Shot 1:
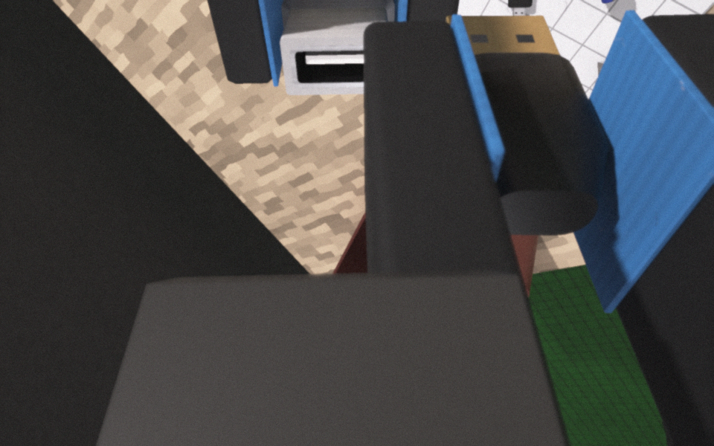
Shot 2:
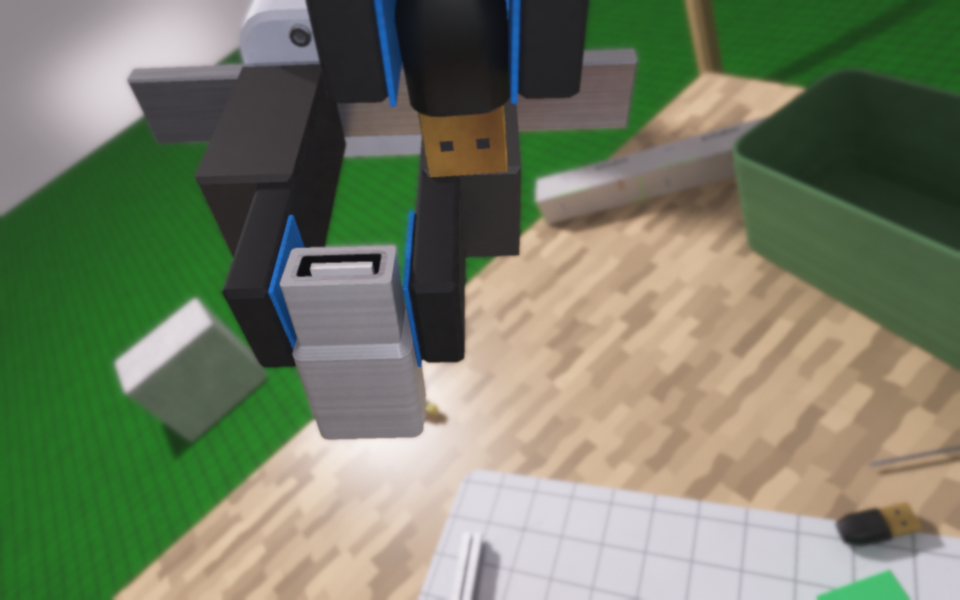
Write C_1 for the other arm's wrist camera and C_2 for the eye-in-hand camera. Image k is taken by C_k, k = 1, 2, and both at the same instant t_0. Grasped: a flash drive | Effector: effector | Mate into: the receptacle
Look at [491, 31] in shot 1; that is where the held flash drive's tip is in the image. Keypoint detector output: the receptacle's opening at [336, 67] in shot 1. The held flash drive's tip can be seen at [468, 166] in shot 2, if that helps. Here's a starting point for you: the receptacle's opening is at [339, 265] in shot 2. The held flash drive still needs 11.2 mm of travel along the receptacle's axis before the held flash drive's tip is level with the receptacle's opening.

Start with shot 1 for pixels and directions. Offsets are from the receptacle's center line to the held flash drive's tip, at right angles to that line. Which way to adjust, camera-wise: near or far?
Far.

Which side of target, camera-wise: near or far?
Near.

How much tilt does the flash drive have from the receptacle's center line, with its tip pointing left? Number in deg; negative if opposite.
-4

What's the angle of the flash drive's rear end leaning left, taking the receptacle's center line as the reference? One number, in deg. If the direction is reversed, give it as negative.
4

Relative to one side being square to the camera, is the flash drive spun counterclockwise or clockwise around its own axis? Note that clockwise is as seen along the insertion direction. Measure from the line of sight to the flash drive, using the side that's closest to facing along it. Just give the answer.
Clockwise

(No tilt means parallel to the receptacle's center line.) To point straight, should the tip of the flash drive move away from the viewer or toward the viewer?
away

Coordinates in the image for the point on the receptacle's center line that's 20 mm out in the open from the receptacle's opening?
[331, 134]

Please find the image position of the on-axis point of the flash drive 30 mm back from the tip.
[539, 208]

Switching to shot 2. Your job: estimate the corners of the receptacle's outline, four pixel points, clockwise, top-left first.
[302, 255], [382, 253], [378, 274], [295, 277]

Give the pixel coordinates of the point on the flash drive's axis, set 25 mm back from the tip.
[449, 5]

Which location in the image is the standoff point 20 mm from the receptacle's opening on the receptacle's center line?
[312, 149]

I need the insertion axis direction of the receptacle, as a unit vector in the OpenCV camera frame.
[0.04, 0.74, 0.67]

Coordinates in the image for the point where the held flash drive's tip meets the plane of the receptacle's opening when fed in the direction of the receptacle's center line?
[471, 225]

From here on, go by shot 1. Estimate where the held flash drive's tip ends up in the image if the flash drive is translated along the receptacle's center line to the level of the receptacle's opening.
[475, 2]
